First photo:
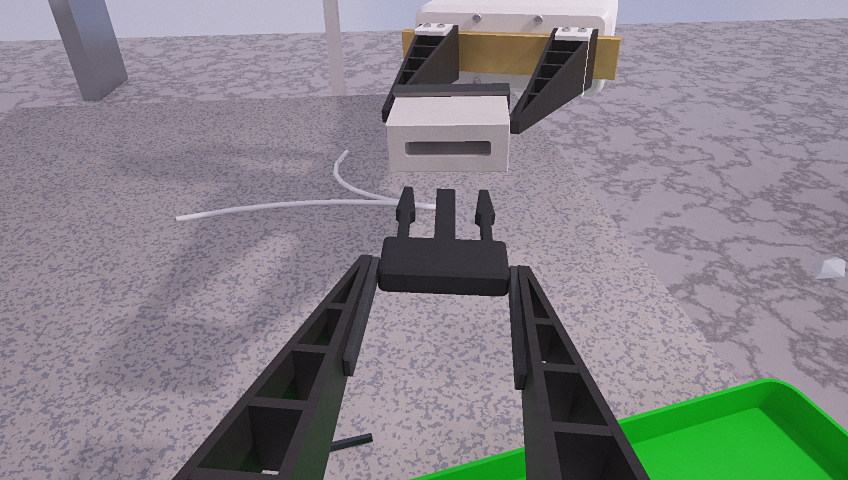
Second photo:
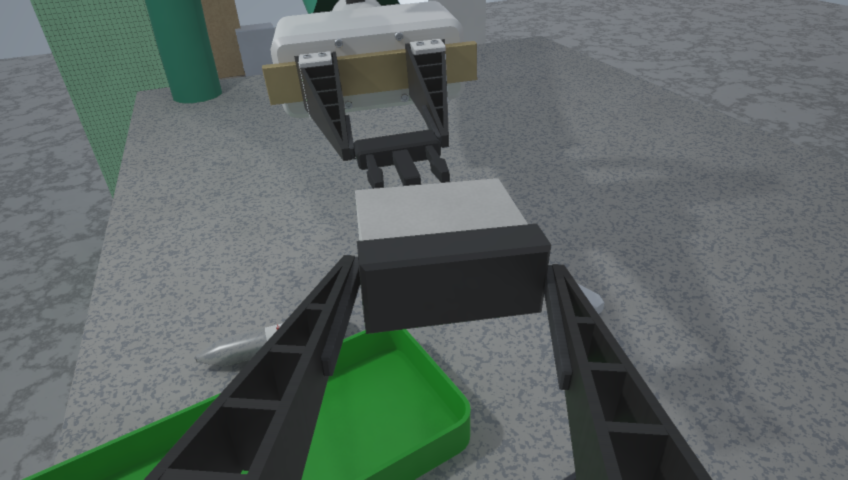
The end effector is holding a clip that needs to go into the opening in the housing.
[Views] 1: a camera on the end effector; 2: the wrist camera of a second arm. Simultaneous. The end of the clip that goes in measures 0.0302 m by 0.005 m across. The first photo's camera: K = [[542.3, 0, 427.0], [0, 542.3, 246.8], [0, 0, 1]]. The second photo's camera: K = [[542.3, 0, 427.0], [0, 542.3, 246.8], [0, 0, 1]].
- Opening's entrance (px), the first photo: x=447, y=149
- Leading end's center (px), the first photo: x=445, y=194
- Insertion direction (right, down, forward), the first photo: [0.08, -0.56, 0.83]
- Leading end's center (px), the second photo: x=413, y=183
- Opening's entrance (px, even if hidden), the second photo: x=427, y=210
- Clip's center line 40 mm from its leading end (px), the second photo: x=395, y=146
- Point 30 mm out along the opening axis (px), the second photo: x=413, y=169
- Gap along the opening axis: 27.1 mm
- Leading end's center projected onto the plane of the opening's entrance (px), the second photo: x=426, y=221
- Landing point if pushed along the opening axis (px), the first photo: x=449, y=159

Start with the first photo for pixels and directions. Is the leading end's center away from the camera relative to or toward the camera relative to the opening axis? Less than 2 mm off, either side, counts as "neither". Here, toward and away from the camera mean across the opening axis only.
Away

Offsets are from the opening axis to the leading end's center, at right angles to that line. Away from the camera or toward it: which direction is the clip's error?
Away from the camera.

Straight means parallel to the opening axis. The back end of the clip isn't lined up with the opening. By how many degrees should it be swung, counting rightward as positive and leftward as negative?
-2°

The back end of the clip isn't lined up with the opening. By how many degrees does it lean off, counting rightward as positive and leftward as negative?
+2°

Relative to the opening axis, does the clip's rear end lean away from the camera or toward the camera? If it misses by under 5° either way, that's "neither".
neither

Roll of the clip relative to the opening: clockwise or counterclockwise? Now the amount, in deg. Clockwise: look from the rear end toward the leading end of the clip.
Clockwise, 4°

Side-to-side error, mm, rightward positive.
1.0 mm

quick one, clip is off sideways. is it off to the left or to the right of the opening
to the right

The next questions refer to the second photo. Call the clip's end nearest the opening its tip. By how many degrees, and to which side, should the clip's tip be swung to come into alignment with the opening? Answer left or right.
3 degrees, left

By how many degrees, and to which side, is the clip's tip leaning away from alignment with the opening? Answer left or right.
3 degrees, right
